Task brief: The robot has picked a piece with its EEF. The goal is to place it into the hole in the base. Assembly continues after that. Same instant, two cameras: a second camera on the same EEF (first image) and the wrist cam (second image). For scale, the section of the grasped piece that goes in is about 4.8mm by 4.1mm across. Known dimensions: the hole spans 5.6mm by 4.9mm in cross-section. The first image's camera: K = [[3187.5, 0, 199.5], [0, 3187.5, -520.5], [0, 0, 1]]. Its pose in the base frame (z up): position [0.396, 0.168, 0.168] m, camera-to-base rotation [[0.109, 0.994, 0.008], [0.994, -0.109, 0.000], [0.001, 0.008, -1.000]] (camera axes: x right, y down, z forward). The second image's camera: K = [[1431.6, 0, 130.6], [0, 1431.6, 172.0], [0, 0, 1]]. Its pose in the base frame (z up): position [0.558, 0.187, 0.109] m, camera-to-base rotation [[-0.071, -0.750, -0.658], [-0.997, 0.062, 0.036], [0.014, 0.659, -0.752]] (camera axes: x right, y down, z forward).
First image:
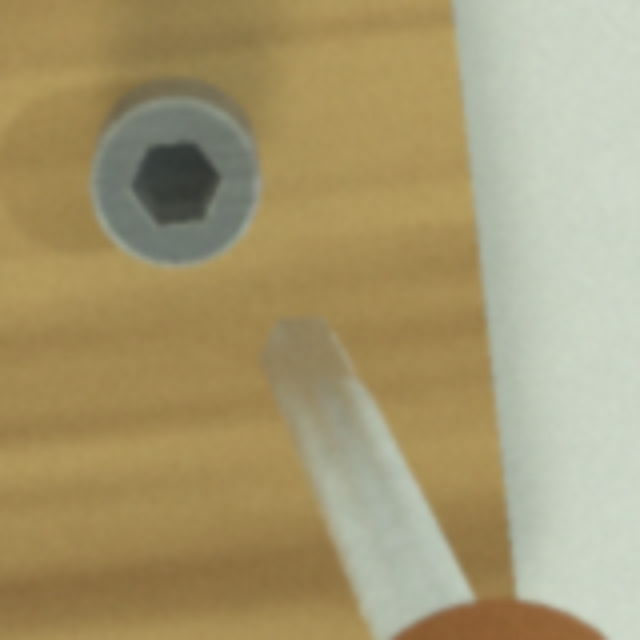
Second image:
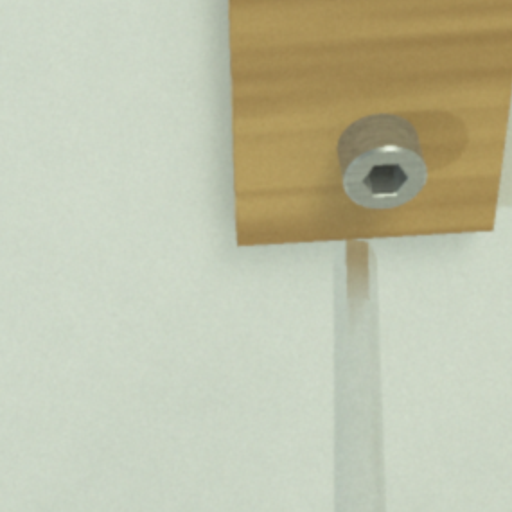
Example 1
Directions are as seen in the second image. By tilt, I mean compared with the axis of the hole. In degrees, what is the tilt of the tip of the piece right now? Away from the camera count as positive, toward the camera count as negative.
+6°
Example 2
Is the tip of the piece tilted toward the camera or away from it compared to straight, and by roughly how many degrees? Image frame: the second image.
Away from the camera, 6°
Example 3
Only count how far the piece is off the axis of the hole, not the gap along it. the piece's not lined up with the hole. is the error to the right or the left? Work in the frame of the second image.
to the left
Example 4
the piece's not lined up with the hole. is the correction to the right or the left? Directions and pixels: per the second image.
to the right
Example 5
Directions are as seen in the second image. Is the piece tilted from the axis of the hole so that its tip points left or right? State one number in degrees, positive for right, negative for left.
6
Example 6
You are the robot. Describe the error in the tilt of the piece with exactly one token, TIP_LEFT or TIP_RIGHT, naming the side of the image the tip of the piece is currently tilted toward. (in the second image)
TIP_RIGHT
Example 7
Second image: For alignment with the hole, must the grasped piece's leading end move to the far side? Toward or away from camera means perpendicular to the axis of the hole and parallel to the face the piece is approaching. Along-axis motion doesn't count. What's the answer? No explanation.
Yes
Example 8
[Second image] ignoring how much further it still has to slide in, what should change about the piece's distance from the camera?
make it farther
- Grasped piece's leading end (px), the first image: (300, 352)
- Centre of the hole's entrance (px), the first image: (175, 184)
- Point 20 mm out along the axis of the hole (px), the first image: (173, 269)
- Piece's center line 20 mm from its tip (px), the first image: (367, 497)
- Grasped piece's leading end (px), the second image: (355, 253)
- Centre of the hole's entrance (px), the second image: (385, 180)
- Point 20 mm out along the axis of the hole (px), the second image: (411, 298)
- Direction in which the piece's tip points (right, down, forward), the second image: [0.11, -0.60, 0.80]
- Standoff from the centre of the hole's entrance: 18.0 mm
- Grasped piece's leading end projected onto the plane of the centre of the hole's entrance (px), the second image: (335, 148)
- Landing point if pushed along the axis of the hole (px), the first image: (290, 267)
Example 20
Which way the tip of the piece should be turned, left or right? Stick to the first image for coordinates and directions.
It should be turned to the right.
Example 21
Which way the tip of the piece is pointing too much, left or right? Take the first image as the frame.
It points too much to the left.
